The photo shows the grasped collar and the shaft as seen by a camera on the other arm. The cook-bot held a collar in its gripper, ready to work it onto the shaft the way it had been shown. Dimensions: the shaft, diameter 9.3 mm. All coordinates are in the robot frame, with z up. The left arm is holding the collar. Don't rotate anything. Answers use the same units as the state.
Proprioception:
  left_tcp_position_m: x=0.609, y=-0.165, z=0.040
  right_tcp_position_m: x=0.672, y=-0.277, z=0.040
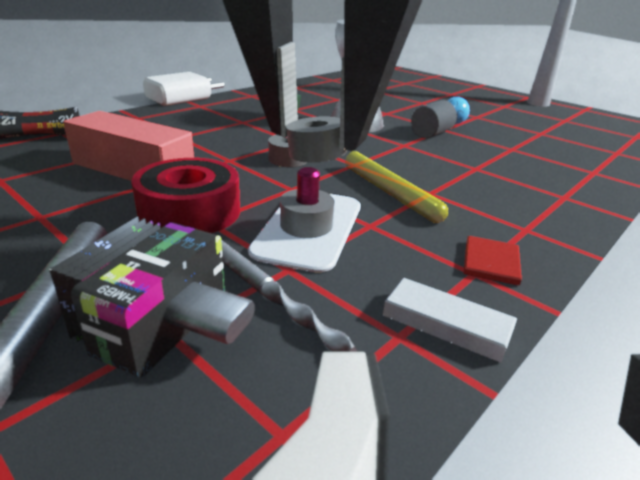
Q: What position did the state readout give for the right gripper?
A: x=0.672, y=-0.277, z=0.040

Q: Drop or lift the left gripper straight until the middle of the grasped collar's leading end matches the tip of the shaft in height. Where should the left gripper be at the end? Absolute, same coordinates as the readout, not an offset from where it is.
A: x=0.609, y=-0.165, z=0.034
